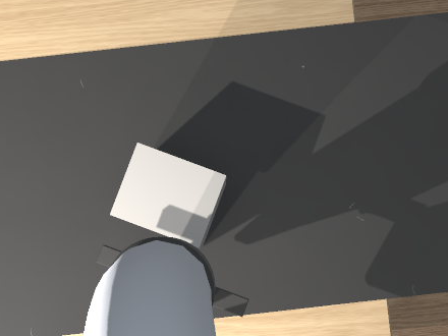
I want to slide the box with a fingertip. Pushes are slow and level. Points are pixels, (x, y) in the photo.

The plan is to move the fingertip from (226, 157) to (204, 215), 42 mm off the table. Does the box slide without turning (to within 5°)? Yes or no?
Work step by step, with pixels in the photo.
In the photo, it goes mostly down.
The center of mass is at (172, 198).
The push's line passes right of the center of mass.
Pushing down, right of the center of mass, turns it clockwise.
Answer: No
